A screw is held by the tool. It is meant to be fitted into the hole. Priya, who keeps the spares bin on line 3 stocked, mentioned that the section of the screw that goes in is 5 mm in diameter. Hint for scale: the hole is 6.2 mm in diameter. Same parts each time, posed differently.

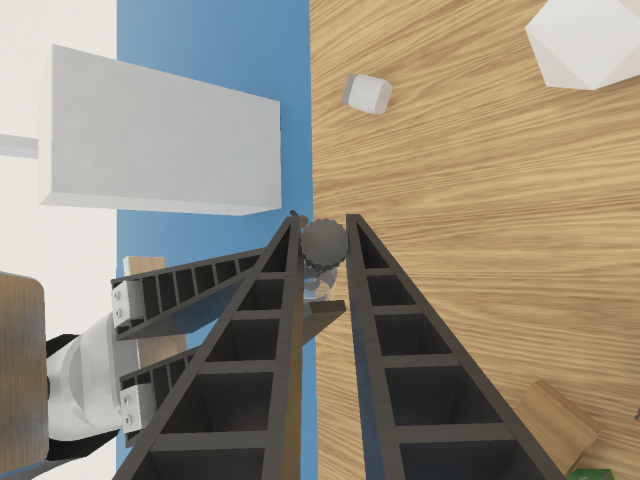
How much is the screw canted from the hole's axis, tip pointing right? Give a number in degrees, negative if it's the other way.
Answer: -2.5

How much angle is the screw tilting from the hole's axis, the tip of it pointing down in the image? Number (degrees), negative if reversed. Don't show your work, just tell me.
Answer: 0.0

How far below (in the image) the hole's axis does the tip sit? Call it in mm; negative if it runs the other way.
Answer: -1.2

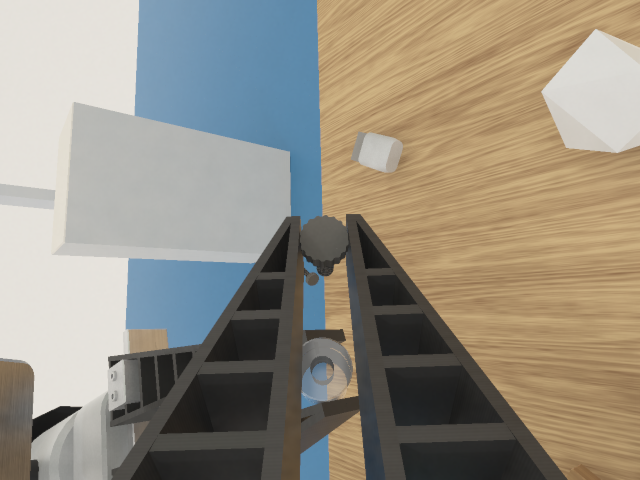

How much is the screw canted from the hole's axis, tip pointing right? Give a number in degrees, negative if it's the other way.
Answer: -0.1

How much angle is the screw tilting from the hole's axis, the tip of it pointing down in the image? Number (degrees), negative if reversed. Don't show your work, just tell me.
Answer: -0.9

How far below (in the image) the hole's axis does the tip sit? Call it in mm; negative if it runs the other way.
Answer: -27.1

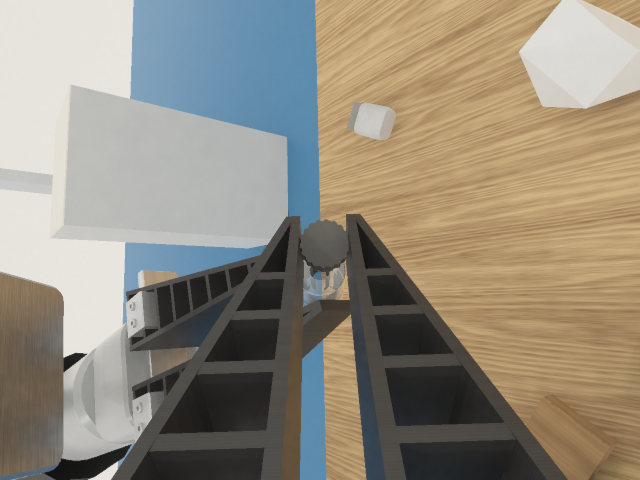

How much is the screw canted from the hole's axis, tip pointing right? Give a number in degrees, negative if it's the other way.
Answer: -1.8

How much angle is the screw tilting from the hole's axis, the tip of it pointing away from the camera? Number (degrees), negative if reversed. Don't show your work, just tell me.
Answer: 6.7

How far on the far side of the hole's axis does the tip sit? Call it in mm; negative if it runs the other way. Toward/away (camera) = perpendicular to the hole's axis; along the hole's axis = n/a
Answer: -1.1

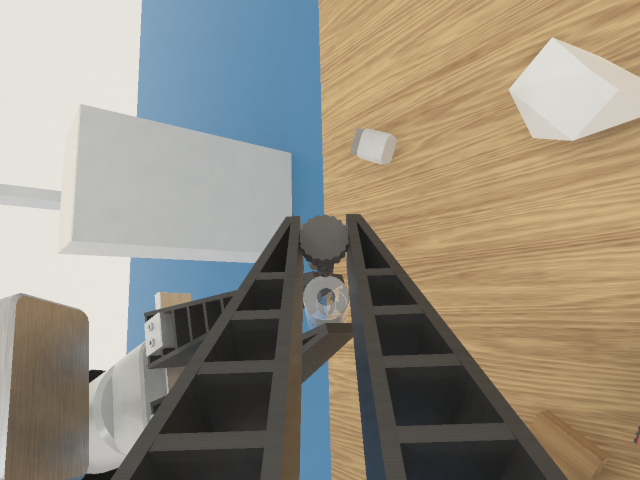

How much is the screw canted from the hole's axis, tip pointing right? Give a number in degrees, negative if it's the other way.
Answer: 0.0

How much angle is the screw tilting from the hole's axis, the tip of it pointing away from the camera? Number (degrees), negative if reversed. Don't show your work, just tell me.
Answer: 0.0

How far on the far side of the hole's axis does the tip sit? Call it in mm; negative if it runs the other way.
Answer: 0.0

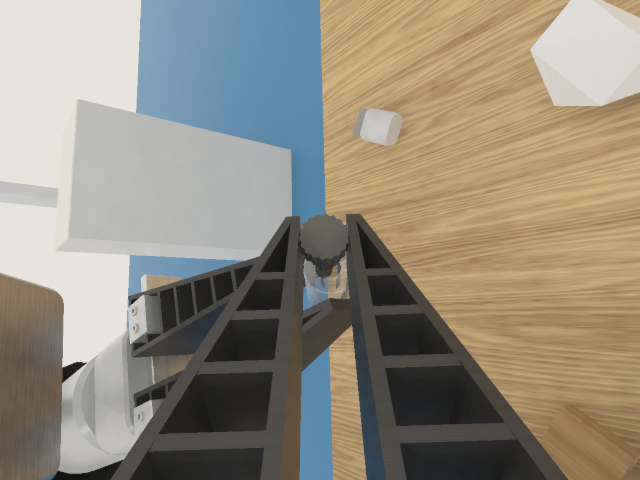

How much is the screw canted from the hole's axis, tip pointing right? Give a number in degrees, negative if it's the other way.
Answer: -1.1

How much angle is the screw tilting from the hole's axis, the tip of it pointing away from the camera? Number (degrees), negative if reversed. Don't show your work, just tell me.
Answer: -1.0

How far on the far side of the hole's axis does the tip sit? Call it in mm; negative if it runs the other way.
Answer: -1.9

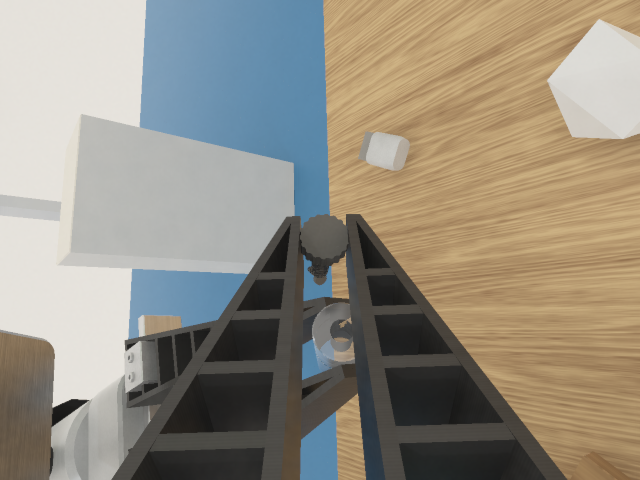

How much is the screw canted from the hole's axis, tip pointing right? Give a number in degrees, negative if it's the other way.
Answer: -5.1

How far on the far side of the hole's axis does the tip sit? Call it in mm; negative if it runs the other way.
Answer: 17.2

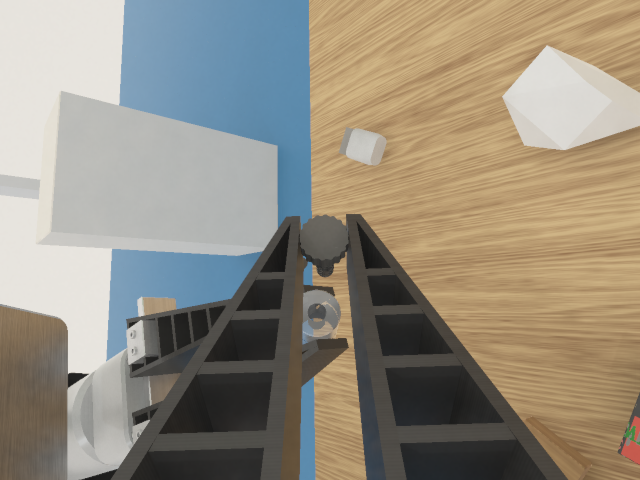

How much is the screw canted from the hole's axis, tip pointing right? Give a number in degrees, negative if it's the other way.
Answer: 2.2

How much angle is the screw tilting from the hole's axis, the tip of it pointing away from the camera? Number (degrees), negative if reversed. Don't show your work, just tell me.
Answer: -0.9

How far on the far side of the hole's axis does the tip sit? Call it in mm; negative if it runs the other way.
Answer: 6.4

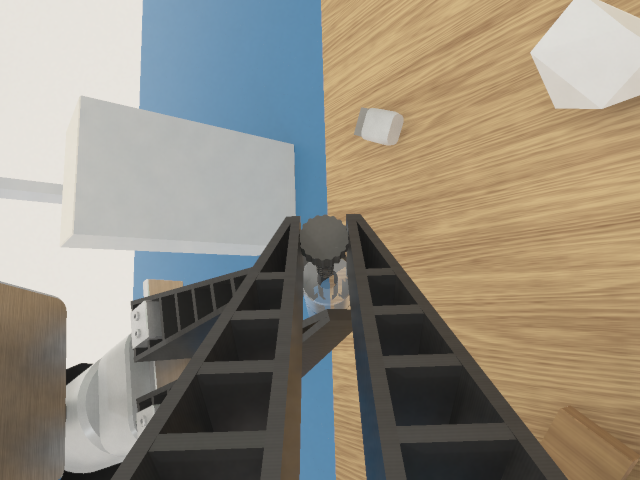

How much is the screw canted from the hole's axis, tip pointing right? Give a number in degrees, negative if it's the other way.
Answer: -0.6

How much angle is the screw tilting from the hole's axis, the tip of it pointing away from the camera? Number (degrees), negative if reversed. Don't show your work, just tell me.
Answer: -0.8

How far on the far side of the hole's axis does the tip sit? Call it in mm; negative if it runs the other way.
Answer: 1.0
